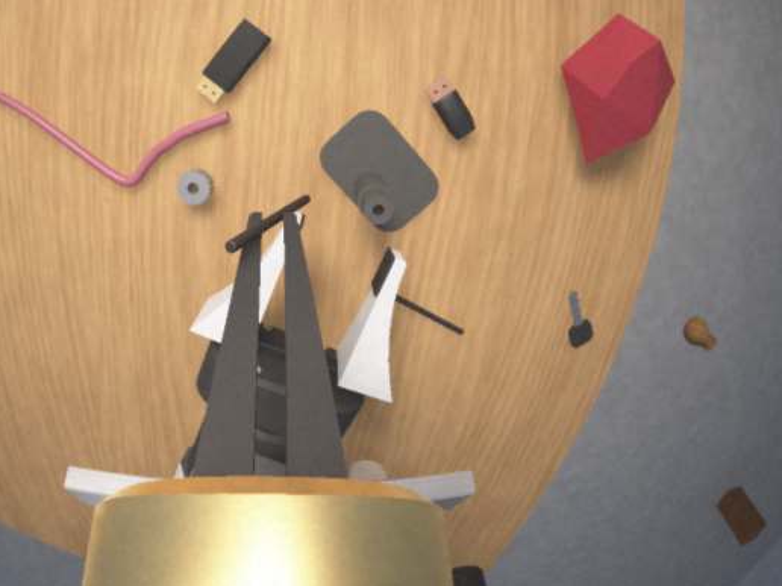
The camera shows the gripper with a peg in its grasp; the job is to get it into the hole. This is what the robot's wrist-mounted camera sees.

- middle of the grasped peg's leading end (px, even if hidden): x=306, y=198
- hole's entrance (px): x=378, y=209
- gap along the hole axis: 15.9 mm
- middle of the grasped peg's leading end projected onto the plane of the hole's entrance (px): x=308, y=190
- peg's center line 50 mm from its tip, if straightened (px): x=298, y=236
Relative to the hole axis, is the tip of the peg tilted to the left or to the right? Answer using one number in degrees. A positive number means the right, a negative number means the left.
18
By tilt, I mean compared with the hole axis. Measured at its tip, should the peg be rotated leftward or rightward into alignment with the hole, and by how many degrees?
Leftward, 18°
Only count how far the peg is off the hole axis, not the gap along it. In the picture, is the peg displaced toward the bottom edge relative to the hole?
No
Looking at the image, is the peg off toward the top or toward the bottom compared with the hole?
It's off toward the top of the image.
